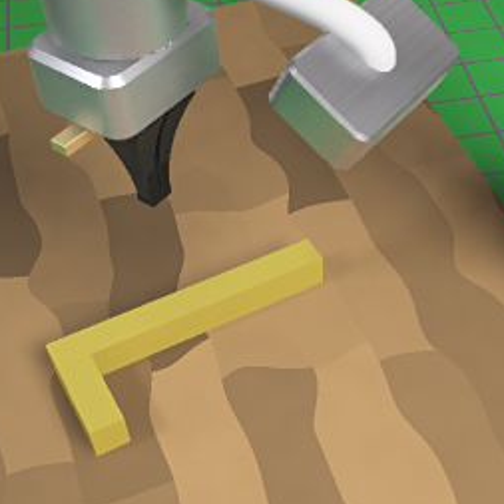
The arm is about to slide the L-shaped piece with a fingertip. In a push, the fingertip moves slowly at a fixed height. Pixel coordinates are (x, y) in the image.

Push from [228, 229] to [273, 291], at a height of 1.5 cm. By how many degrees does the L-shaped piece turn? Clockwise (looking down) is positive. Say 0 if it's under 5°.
16
